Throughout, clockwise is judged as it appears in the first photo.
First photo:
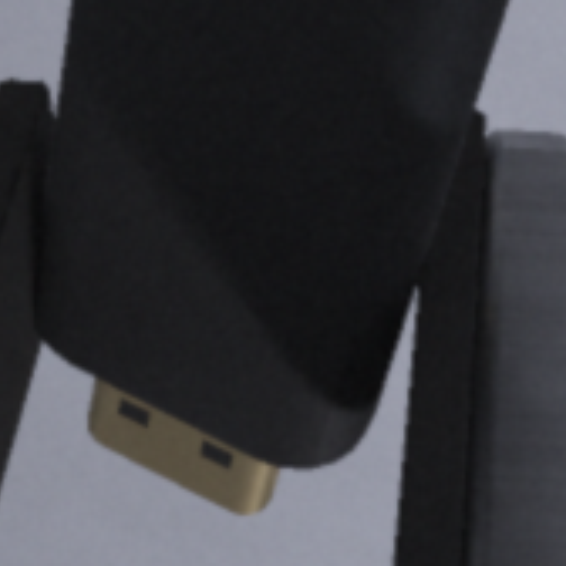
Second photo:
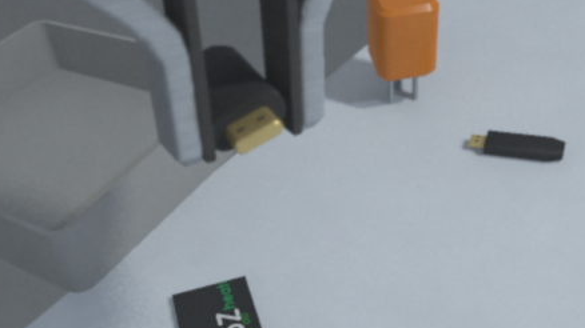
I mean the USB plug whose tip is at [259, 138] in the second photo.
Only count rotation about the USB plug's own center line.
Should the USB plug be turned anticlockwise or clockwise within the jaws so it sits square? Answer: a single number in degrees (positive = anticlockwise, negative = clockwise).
18
